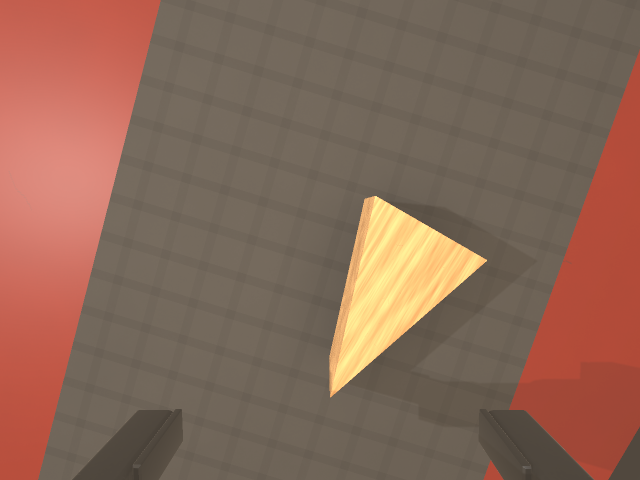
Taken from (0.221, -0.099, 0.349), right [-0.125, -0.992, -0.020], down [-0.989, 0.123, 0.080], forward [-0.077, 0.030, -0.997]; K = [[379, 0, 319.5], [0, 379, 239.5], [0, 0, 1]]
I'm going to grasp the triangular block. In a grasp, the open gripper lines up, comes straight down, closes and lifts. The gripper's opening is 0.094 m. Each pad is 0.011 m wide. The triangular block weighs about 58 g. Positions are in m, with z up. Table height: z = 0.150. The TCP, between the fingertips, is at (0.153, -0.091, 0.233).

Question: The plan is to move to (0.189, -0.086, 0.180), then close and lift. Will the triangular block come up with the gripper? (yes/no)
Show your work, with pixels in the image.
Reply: Open fingertips: (204, 284) and (412, 283)
Their height above the table: 0.030 m
Way in: a finger hits the triangular block at (441, 299).
Answer: no
